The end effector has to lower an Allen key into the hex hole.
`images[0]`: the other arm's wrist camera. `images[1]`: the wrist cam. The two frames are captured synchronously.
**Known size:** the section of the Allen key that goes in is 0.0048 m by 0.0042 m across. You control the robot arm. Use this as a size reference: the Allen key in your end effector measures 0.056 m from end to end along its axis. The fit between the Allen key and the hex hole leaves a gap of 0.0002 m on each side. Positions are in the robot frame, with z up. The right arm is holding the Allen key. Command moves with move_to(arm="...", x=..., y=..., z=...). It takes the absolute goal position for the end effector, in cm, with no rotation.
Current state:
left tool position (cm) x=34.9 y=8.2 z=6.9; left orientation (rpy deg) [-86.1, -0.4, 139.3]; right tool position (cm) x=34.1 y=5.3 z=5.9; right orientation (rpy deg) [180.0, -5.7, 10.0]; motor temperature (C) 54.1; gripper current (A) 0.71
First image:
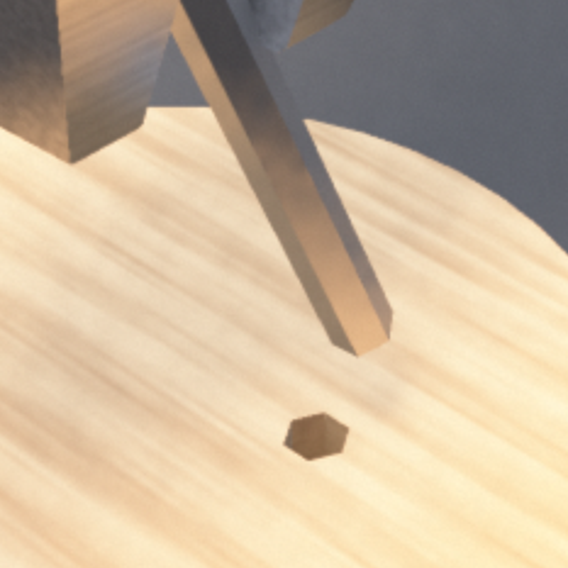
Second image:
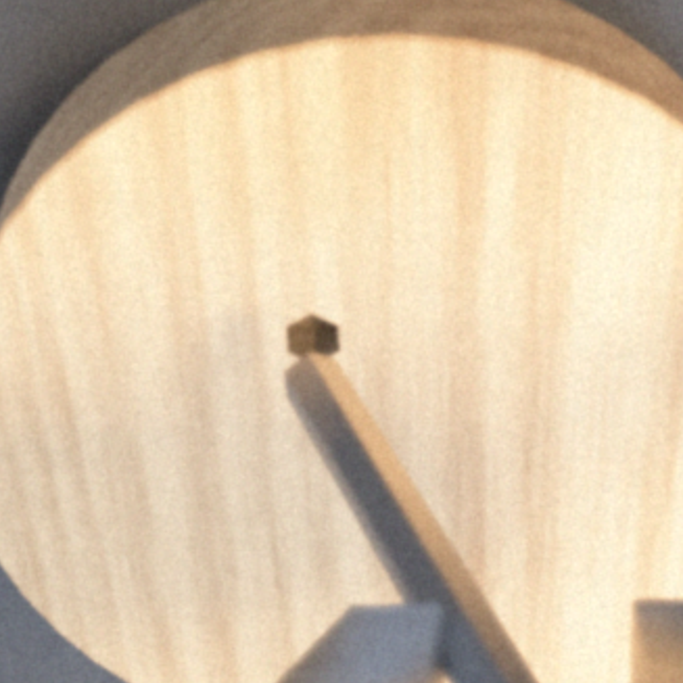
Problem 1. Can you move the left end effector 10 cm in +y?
move_to(arm="left", x=34.9, y=18.2, z=6.9)
